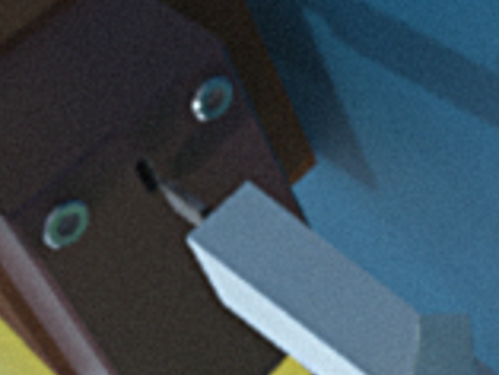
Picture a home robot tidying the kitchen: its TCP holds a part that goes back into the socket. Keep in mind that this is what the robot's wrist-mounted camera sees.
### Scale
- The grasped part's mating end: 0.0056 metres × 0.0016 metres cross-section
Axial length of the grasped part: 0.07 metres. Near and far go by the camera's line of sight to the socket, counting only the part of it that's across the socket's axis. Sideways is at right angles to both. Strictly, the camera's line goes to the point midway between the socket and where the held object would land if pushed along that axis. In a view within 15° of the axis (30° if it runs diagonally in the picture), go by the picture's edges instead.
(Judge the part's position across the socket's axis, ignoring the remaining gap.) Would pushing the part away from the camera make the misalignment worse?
Yes
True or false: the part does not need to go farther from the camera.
True
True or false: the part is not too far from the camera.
False
